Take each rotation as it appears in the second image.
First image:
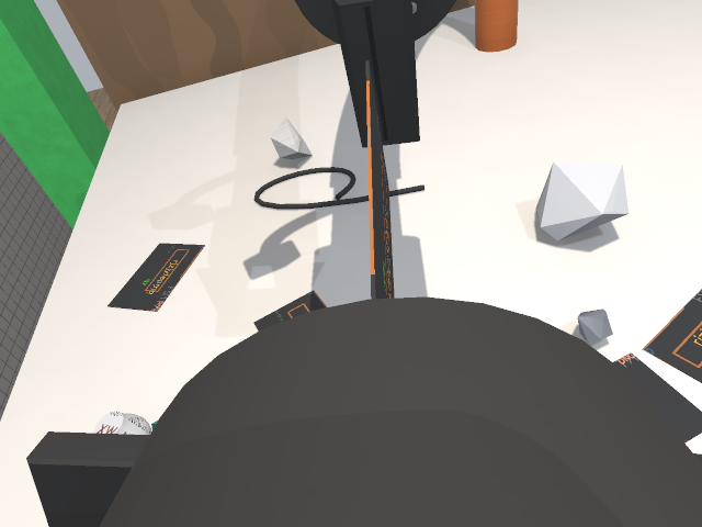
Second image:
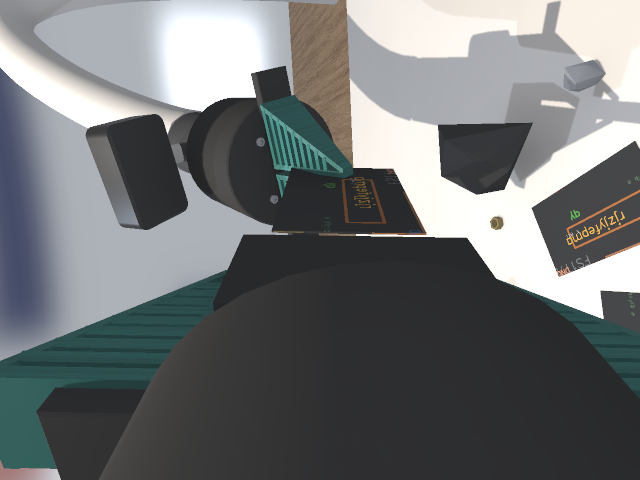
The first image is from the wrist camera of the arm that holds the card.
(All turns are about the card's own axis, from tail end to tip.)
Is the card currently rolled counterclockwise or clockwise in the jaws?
Clockwise
